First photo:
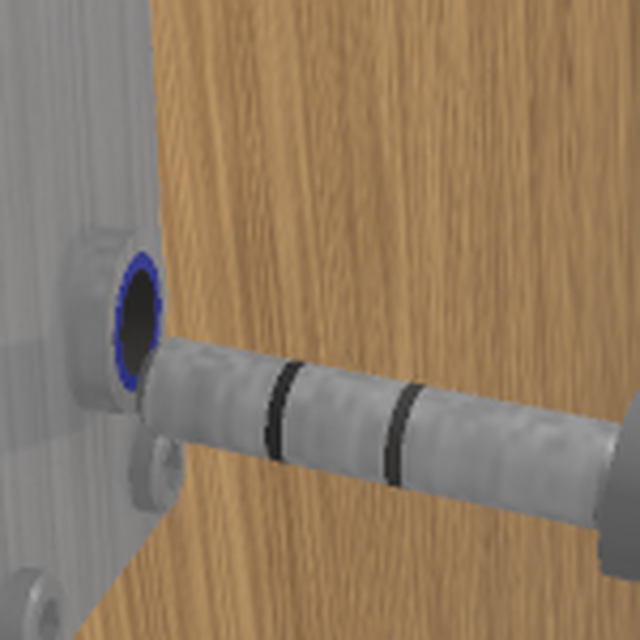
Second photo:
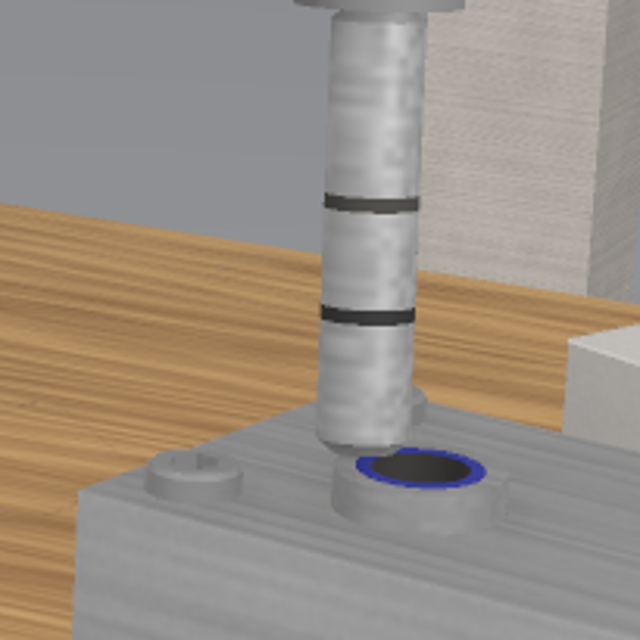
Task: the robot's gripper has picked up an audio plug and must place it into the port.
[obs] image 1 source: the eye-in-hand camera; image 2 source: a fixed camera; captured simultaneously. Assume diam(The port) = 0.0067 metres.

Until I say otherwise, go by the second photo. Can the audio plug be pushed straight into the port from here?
Not yet. Tilt the audio plug's back end 6.6 deg to the near side, pivoting on its tip. Shift the audio plug 4 mm right and 2 mm to the near side. Then slide it straight in.
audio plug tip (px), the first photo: (150, 383)
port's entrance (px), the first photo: (137, 322)
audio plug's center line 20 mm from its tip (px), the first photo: (458, 446)
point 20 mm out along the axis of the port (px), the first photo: (458, 346)
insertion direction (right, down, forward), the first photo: [-0.91, -0.09, 0.41]
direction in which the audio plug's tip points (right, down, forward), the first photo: [-0.87, -0.20, 0.45]
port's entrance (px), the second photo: (420, 468)
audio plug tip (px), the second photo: (362, 450)
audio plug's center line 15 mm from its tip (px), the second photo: (370, 229)
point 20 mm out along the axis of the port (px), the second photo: (439, 177)
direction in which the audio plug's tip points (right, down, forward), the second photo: [-0.04, 0.99, 0.12]
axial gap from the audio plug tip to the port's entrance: 0 mm
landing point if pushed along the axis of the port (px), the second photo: (362, 456)
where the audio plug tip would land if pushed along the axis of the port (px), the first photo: (143, 382)

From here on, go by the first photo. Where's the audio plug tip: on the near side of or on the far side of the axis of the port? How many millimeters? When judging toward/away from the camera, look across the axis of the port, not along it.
far side, 2 mm

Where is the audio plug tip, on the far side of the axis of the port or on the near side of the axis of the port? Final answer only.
far side
